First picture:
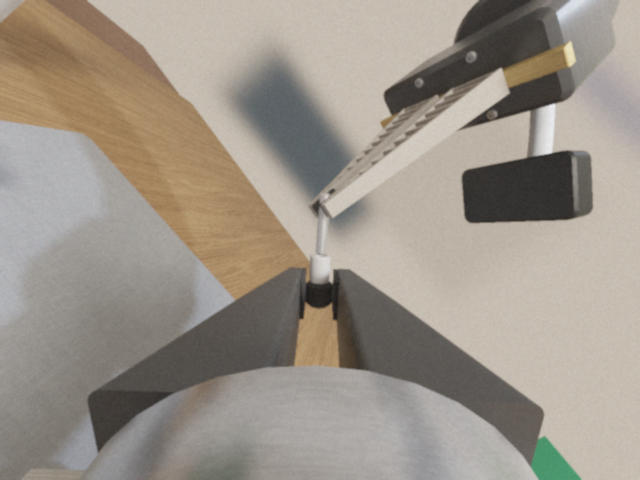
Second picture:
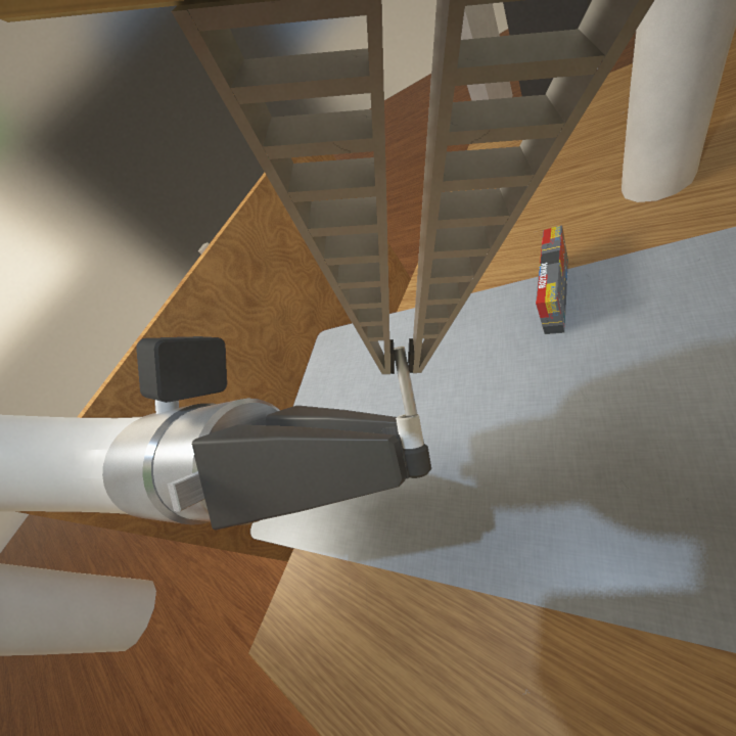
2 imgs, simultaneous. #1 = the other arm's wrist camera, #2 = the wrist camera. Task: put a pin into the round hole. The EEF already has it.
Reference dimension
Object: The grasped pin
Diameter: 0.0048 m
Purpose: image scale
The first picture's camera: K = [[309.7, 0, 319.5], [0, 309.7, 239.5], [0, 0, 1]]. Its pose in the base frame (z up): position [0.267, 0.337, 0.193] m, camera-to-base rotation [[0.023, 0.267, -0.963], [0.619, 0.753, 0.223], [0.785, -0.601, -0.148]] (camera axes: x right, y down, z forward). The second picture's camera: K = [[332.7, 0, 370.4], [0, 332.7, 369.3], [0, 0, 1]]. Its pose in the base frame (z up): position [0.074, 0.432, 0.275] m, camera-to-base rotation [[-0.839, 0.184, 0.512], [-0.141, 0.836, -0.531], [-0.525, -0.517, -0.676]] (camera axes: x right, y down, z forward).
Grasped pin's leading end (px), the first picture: (320, 253)
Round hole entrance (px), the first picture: (320, 255)
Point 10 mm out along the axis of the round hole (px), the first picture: (320, 233)
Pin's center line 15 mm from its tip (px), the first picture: (323, 221)
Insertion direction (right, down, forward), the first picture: [-0.03, 0.98, 0.20]
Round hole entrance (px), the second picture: (407, 415)
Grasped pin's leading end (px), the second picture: (411, 415)
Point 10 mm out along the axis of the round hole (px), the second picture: (403, 391)
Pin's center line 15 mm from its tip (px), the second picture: (404, 378)
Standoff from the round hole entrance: 0.2 mm
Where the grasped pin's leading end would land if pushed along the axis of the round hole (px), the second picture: (411, 415)
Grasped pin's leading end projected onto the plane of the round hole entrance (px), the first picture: (320, 254)

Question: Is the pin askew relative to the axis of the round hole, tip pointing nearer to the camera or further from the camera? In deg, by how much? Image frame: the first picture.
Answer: 0 degrees

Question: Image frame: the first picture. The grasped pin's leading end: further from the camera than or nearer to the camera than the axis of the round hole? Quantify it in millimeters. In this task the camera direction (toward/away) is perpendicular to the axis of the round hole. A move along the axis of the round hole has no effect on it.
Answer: 2.0 mm further

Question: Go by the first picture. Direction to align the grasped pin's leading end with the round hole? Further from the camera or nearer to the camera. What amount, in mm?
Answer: 2.0 mm nearer

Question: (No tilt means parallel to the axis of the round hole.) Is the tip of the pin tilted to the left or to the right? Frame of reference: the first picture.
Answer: The tip is tilted to the left.

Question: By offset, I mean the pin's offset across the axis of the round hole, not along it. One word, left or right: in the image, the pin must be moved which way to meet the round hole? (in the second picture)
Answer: left

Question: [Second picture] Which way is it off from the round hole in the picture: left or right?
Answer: Right
